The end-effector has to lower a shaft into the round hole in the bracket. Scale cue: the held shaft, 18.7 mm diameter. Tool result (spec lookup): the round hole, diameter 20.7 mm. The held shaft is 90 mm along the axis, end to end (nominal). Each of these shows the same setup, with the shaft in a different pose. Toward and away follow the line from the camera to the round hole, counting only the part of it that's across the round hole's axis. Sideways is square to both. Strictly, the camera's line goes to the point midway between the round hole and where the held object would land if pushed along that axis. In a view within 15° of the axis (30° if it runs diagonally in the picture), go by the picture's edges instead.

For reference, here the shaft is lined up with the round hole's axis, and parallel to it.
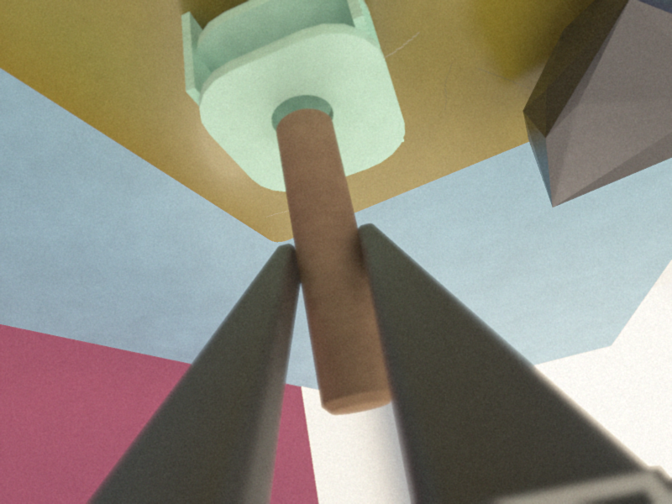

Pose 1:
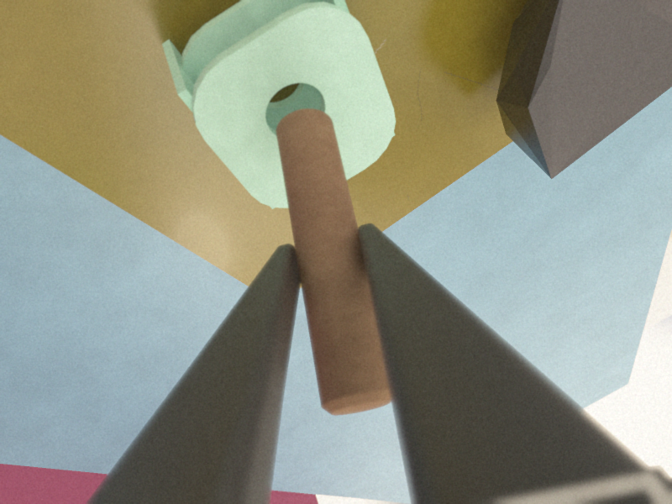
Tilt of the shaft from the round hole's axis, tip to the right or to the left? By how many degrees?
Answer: right, 15°
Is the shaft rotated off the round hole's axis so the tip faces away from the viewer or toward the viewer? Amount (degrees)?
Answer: toward, 9°
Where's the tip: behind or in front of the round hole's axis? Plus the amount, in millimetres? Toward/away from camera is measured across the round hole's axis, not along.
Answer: behind, 2 mm
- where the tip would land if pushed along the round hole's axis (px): (299, 117)

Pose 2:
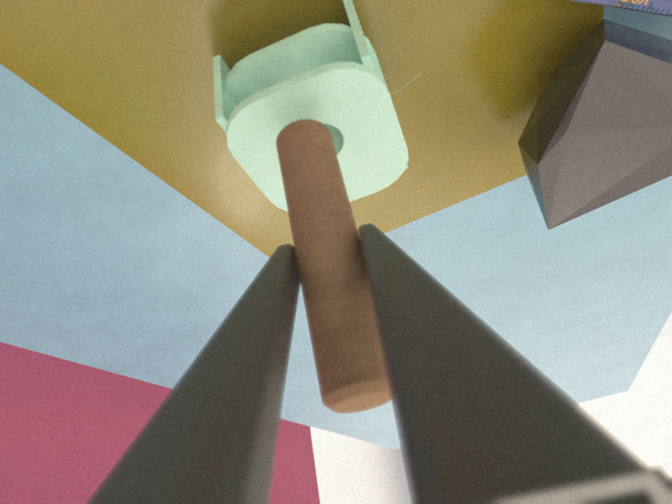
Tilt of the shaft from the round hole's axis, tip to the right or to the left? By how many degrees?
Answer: left, 2°
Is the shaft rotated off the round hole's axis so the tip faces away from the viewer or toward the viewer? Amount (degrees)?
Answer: away, 1°
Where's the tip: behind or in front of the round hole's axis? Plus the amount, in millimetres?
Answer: in front, 13 mm
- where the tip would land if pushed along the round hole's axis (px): (299, 119)

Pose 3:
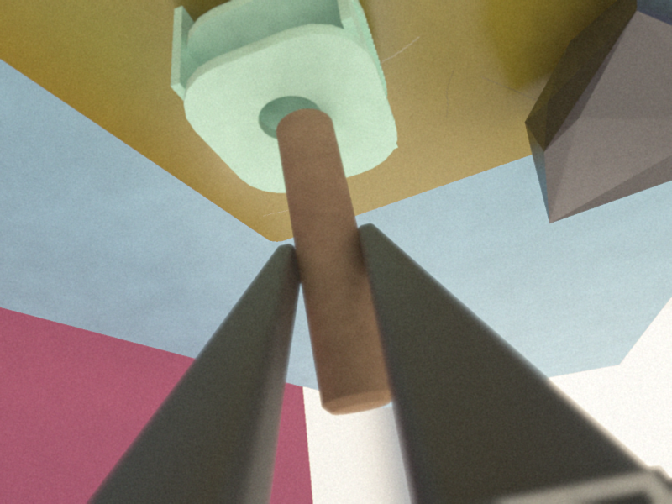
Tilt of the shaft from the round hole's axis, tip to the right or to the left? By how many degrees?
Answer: left, 4°
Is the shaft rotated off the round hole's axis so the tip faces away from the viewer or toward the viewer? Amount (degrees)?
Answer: 0°
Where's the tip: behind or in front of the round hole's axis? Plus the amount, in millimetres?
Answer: behind, 2 mm
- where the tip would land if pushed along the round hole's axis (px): (303, 123)

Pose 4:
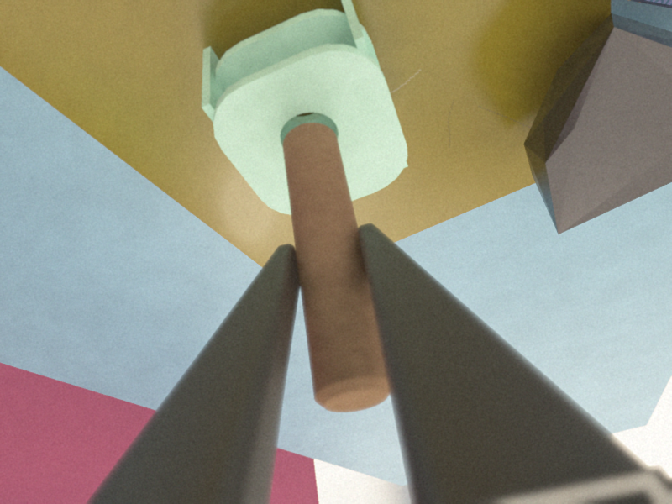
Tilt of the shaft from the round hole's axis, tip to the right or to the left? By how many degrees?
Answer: 0°
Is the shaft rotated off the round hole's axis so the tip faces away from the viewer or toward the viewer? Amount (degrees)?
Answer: 0°
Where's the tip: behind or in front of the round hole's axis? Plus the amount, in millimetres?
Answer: in front, 2 mm
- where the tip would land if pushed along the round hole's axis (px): (308, 132)

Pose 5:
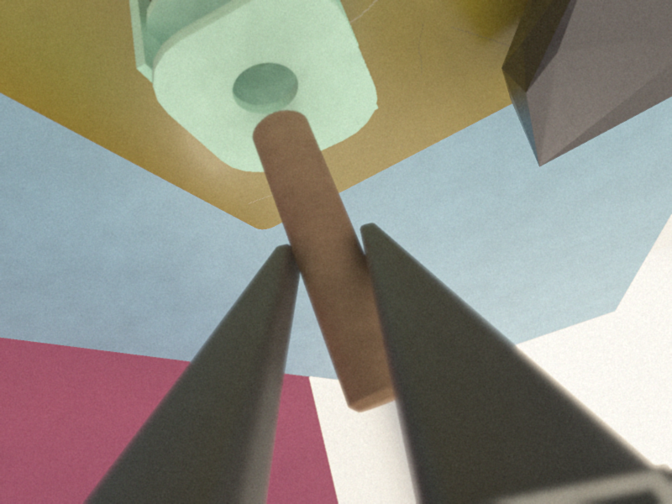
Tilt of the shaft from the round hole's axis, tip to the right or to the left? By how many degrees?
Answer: left, 5°
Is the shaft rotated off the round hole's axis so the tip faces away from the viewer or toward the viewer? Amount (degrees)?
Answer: toward, 1°
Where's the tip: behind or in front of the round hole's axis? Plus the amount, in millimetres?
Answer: behind, 9 mm
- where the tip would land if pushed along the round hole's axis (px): (274, 109)
